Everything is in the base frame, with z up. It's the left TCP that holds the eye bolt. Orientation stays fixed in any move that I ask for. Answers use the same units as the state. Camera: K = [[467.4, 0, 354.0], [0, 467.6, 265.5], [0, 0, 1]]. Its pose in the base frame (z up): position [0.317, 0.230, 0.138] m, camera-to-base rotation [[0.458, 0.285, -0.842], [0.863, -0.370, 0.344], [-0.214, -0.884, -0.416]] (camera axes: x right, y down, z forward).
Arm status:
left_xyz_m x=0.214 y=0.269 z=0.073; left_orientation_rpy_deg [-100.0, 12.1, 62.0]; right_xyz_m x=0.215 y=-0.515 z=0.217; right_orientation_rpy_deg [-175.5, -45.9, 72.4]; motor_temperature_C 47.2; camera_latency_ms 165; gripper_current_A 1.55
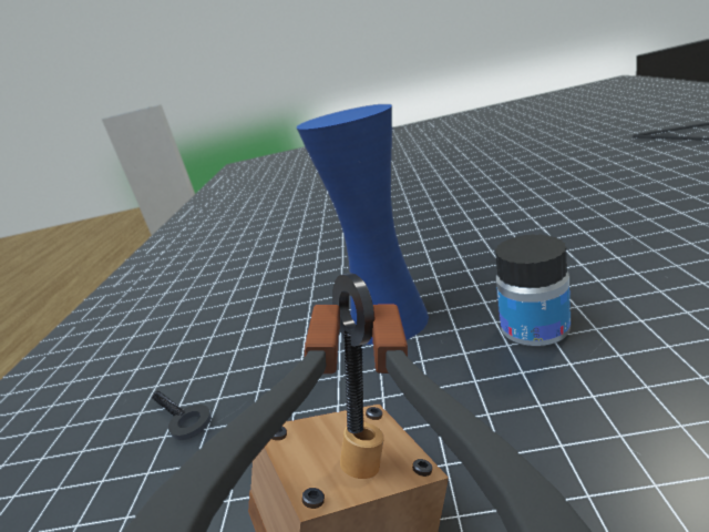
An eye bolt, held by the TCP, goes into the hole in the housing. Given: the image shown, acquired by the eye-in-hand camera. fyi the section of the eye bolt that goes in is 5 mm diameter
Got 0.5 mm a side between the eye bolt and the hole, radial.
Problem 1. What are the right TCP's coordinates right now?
x=0.215 y=-0.515 z=0.217
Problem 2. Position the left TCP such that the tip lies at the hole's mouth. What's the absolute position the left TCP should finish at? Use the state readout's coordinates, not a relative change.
x=0.215 y=0.271 z=0.071
